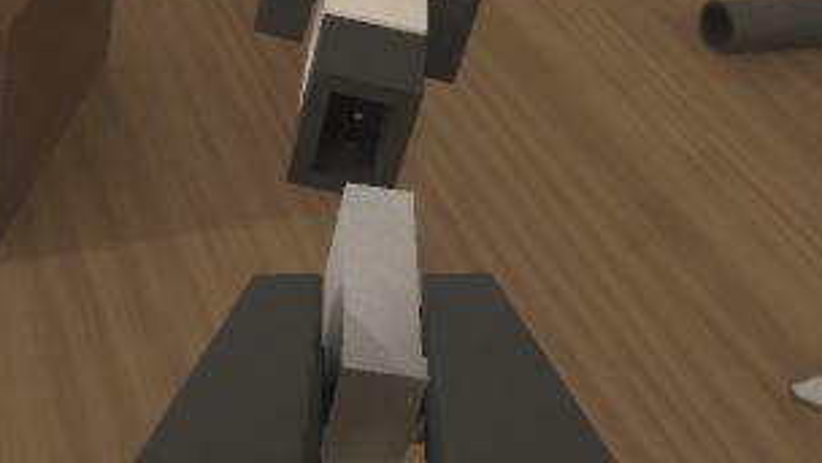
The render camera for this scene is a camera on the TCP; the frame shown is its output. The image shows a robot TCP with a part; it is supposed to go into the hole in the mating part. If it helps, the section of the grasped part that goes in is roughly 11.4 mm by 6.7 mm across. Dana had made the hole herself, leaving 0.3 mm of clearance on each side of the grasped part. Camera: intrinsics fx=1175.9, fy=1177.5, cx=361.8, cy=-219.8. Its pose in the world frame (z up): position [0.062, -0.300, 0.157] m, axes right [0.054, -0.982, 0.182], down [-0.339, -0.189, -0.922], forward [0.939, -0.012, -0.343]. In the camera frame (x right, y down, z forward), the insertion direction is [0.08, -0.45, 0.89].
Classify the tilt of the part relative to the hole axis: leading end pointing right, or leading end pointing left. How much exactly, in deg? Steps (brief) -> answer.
Leading end at (368, 228)
20 mm back along its center line: (369, 404)
If it were straight, that would be at (352, 412)
The difference has a component of 16.4 px right
At about 11.7 px/mm, that's 16.4 / 11.7 = 1.4 mm
Its back end leans asin(1.4 / 20) = 4° that way, so its leading end points left
Final answer: left, 4°
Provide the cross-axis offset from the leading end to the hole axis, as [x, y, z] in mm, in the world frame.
[0.0, 2.7, 0.2]
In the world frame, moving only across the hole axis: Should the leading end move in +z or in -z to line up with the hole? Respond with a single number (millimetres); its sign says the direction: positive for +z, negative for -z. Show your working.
Move right ≈ -2.6 mm, along [-0.01, -1.00, 0.10]
Move away from the camera ≈ -0.5 mm, along [0.12, -0.10, -0.99]
z: -2.6 × 0.1 + -0.5 × -0.99 = 0.2 mm
Final answer: +0.2
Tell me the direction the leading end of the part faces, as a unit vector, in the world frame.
[1.00, 0.06, 0.05]
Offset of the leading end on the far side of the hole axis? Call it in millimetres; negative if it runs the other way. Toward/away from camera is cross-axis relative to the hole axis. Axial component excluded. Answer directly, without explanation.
+0.5
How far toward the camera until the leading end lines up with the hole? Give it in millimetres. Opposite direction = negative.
+0.5
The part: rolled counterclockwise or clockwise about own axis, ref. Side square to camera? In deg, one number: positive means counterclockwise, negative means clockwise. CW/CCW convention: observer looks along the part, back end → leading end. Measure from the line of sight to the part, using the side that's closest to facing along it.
-11
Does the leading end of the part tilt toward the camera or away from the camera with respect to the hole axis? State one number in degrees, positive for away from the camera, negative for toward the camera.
+4
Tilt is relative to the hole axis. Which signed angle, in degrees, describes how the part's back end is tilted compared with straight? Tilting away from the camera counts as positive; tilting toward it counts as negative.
-4°
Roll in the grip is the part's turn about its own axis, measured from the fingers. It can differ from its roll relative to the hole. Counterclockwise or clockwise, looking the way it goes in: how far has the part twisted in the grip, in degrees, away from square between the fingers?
clockwise, 11 degrees
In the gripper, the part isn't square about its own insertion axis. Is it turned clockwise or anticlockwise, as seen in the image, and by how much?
clockwise, 11°
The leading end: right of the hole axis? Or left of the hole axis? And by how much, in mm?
right, 2.6 mm
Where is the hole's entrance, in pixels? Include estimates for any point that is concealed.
(352, 139)
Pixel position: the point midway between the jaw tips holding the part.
(373, 353)
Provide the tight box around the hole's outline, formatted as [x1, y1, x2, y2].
[309, 91, 397, 185]
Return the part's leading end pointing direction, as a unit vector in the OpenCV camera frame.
[0.00, -0.40, 0.92]
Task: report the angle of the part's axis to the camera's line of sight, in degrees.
44°
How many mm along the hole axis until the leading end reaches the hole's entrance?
11.6 mm
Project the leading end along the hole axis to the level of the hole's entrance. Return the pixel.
(376, 145)
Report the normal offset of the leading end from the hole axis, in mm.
2.7 mm
